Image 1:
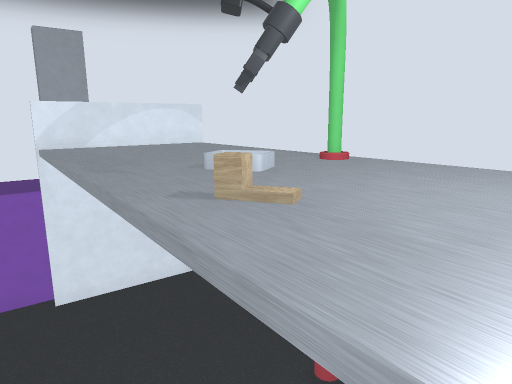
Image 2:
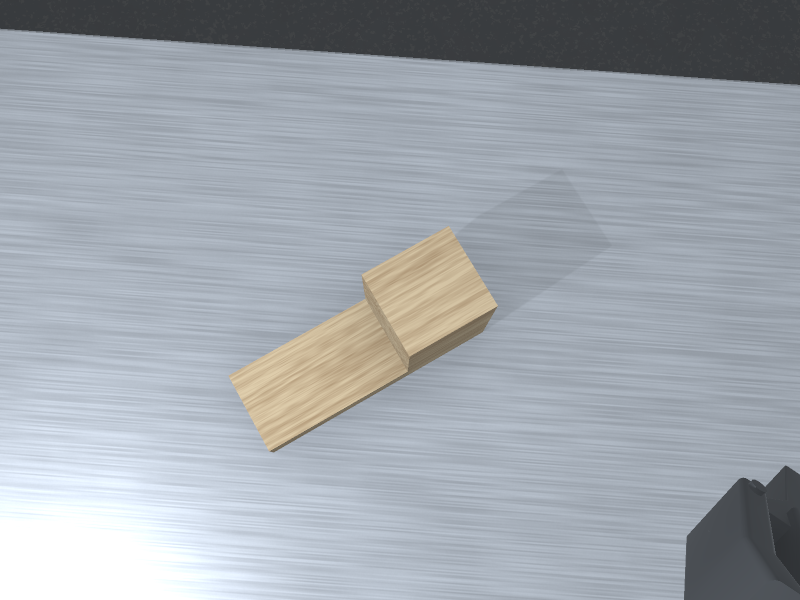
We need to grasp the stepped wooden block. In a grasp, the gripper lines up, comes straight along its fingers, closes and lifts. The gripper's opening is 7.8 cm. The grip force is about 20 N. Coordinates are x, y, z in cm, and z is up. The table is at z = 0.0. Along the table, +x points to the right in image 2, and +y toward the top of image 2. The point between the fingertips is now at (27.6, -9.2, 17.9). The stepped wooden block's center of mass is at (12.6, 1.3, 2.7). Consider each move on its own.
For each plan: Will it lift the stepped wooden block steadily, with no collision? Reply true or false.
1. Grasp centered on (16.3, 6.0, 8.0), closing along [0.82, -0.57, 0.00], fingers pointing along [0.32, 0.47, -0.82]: false
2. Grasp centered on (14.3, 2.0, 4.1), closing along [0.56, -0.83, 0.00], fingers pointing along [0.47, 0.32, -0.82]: true
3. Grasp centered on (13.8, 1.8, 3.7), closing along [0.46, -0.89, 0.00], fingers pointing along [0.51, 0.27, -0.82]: true
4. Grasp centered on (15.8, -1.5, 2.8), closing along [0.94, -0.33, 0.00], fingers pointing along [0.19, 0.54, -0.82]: false
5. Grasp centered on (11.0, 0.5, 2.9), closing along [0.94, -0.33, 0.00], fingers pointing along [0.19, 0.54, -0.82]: false
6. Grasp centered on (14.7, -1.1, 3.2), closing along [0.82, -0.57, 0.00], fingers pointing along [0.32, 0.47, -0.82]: false
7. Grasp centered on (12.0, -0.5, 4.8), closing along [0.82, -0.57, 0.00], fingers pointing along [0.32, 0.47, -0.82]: false
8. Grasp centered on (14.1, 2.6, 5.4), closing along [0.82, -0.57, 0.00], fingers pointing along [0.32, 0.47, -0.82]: true
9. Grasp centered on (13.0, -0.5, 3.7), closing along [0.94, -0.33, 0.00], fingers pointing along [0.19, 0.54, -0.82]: false
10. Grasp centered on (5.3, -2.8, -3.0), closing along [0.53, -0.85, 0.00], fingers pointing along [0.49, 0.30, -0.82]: false
